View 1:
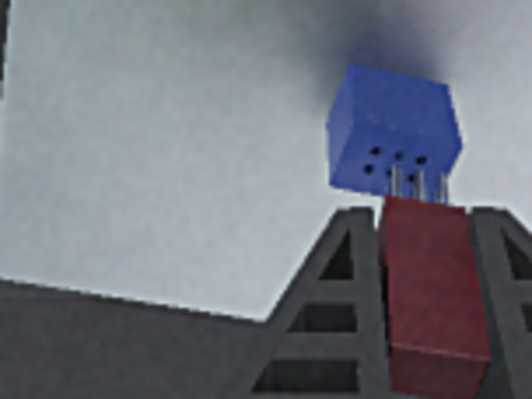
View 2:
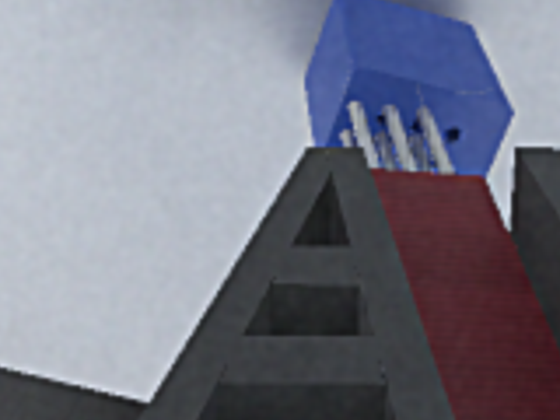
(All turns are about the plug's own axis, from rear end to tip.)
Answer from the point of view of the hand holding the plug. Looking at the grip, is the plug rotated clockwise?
yes
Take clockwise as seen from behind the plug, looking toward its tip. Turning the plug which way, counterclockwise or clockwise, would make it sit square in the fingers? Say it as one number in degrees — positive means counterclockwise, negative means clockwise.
9
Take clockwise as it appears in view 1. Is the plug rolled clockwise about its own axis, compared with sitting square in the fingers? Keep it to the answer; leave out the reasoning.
yes
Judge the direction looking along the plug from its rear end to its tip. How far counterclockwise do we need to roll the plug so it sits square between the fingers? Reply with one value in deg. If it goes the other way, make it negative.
9
